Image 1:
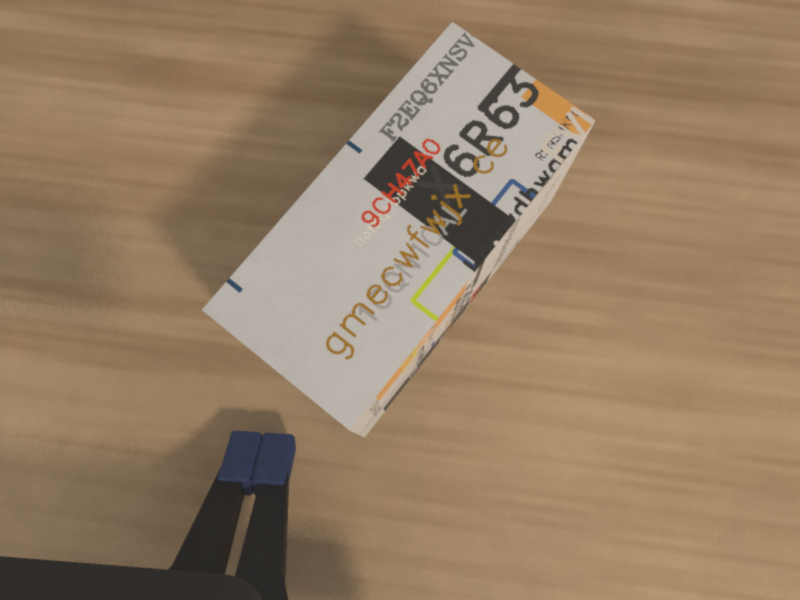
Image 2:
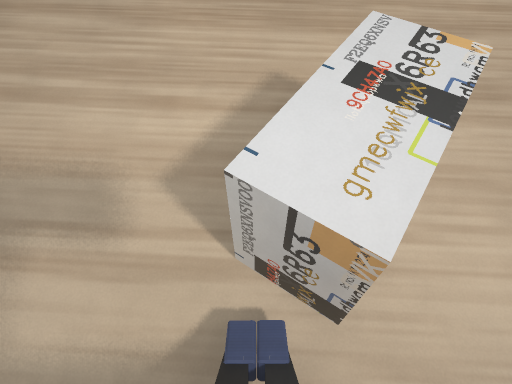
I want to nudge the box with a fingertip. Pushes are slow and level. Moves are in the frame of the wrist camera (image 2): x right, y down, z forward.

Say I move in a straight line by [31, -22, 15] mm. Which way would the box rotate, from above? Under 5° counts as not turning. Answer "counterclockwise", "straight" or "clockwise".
counterclockwise
